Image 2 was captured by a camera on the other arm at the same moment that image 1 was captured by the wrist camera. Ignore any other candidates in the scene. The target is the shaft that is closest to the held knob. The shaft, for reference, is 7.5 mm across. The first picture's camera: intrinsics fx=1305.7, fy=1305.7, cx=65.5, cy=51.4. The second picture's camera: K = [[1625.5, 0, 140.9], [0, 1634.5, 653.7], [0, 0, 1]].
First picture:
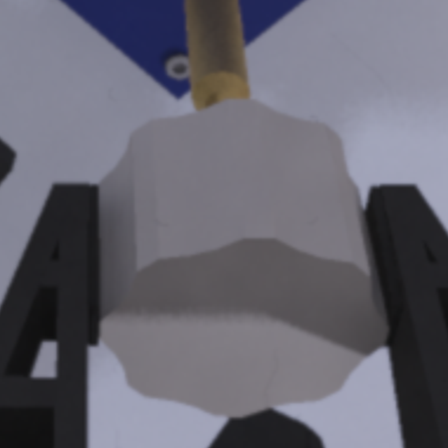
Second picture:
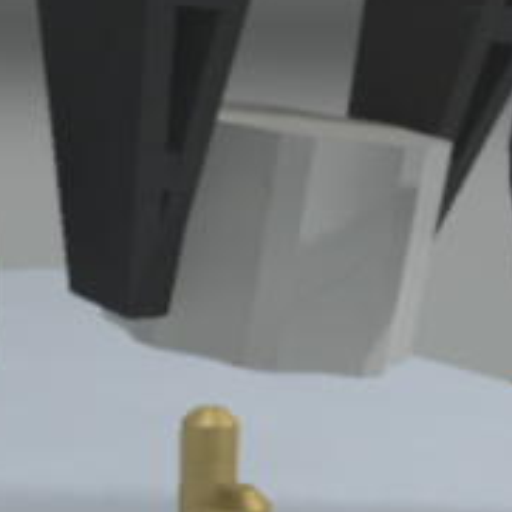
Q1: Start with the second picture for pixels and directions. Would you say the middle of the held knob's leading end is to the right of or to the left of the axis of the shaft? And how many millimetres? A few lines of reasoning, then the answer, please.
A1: Leading end at [254, 337], shaft at [235, 487]
Gap along the axis ≈ 15.2 mm
Pushed straight on, it lands at [247, 490]
Its miss has a component of 13.0 px to the right
Scale that way ≈ 9.92 px/mm
Offset = 13.0 / 9.92 = 1.3 mm
Final answer: right, 1.3 mm
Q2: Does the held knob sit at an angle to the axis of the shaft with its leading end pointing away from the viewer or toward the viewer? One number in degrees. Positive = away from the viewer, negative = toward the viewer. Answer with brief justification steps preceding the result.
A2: If it were straight, the held knob would be seen about 82° from end-on
It's seen about 79° from end-on
Its rear end leans 82 - 79 = 3° toward the viewer, so its leading end points away from the viewer
Final answer: 3
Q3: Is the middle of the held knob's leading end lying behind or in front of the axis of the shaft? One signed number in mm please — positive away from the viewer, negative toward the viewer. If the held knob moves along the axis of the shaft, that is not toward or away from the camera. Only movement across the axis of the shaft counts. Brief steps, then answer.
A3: The second picture: leading end at [254, 337], shaft at [235, 487]
The first picture: leading end at [227, 192], shaft at [221, 104]
Let g be the gap along the axis, d the offset away from the second picture's camera, and s the offset to the right in the second picture
s ≈ 1.3 mm
In the second picture it looks 14.5 mm out along the axis: 0.97 g + 0.22 d = 14.5
In the first picture it looks -0.4 mm across the axis (right is positive): 0.84 d + 0.54 s = -0.4
Solving: g = 15.2 mm, d = -1.3 mm
Final answer: -1.3
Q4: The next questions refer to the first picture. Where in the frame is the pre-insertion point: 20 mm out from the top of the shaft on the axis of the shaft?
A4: [232, 206]
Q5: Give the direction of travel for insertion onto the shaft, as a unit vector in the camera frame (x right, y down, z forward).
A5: [0.04, -0.54, 0.84]
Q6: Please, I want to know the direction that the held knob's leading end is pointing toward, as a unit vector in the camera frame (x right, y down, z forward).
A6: [0.01, -0.65, 0.76]
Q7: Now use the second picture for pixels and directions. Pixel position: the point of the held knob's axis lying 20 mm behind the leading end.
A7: [288, 123]
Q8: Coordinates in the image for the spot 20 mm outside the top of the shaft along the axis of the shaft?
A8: [242, 284]
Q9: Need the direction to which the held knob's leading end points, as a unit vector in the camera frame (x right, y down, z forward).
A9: [-0.13, 0.91, 0.39]
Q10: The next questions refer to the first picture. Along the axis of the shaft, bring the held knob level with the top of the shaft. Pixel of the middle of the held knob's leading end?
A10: [220, 116]
